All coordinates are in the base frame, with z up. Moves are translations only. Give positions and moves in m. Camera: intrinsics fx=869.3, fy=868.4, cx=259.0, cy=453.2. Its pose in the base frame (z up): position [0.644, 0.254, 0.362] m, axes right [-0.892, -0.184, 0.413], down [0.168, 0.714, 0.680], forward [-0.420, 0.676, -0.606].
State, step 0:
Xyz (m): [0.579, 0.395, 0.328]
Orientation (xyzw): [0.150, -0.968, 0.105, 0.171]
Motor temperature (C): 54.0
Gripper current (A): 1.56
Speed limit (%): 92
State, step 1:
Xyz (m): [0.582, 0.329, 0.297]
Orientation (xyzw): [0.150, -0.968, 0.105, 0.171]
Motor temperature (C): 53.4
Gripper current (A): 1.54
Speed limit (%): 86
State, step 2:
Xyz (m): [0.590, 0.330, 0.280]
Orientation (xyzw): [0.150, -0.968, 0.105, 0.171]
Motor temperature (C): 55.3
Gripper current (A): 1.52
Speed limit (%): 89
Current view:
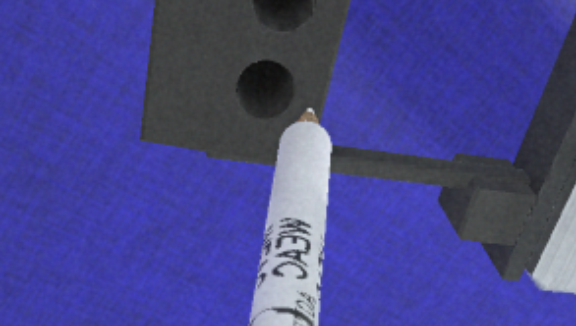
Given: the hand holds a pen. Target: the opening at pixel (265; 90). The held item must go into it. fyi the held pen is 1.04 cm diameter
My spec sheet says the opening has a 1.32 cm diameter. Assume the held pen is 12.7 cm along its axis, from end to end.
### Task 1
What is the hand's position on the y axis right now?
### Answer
0.330 m
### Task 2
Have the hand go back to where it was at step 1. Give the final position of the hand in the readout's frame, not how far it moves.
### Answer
[0.582, 0.329, 0.297]
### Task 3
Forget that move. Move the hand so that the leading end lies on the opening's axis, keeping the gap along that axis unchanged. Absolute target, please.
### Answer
[0.598, 0.332, 0.277]
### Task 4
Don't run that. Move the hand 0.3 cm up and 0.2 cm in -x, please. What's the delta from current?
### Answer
[-0.002, 0.000, 0.003]
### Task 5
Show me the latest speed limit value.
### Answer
89%
